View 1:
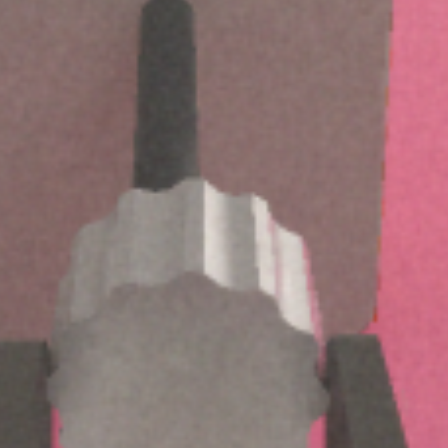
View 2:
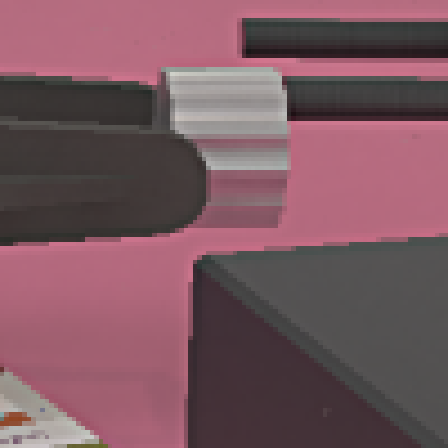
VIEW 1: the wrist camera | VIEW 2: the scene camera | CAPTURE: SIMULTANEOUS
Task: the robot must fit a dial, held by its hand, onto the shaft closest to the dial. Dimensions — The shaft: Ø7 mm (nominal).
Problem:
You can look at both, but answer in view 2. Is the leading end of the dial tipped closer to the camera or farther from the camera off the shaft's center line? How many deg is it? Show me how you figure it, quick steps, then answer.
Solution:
If it were straight, the dial would be seen about 80° from end-on
It's seen about 80° from end-on
Its back end leans 80 - 80 = 0°
Final answer: 0°
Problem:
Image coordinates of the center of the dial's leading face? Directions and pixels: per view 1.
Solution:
[187, 294]
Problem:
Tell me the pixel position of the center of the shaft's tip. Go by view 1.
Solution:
[165, 221]
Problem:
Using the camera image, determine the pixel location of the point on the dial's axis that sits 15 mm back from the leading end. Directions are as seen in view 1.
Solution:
[187, 377]
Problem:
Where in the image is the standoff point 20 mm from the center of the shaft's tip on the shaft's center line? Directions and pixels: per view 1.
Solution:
[164, 328]
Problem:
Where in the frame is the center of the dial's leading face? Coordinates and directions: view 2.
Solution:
[275, 147]
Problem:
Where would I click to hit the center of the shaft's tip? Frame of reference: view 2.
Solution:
[284, 98]
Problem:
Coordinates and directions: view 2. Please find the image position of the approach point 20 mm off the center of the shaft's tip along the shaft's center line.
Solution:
[159, 98]
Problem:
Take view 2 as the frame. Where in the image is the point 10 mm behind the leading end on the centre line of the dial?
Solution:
[213, 147]
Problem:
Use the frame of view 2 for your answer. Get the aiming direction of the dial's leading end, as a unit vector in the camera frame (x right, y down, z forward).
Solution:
[0.98, -0.01, 0.18]
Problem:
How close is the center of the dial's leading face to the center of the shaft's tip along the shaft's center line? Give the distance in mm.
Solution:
1.4 mm
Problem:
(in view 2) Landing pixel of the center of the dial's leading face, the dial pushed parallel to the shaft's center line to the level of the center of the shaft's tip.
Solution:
[284, 147]
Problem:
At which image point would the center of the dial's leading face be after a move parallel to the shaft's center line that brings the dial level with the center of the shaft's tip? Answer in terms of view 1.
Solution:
[187, 287]
